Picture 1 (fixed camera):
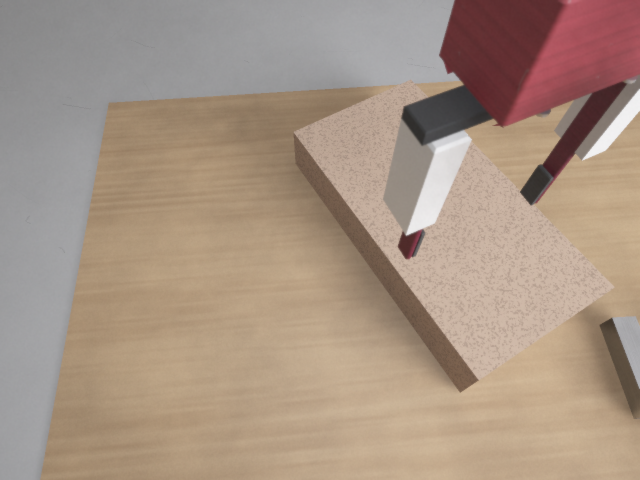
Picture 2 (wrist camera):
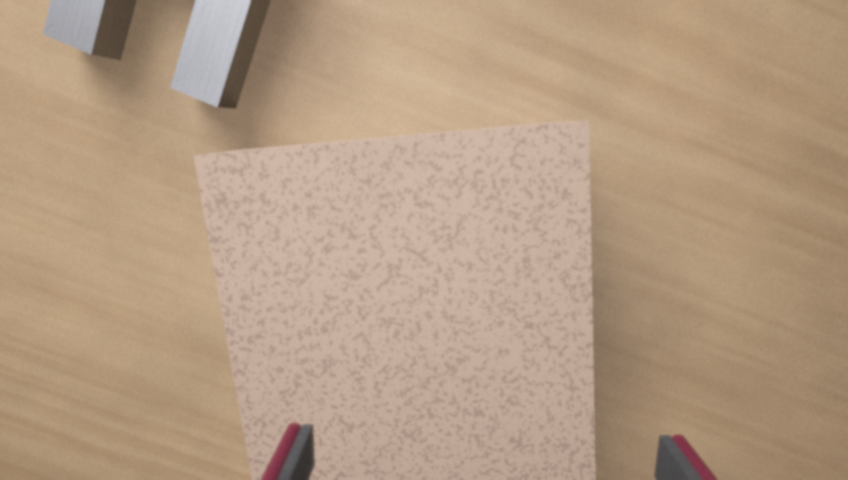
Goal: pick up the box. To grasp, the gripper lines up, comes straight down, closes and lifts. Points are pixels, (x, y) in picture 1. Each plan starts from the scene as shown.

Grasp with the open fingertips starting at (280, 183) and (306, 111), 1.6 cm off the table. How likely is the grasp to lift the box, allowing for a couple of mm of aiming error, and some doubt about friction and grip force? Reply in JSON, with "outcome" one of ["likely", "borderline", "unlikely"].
{"outcome": "unlikely"}

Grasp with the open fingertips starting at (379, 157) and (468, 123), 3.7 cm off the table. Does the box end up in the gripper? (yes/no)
no

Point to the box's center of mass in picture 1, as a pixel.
(432, 216)
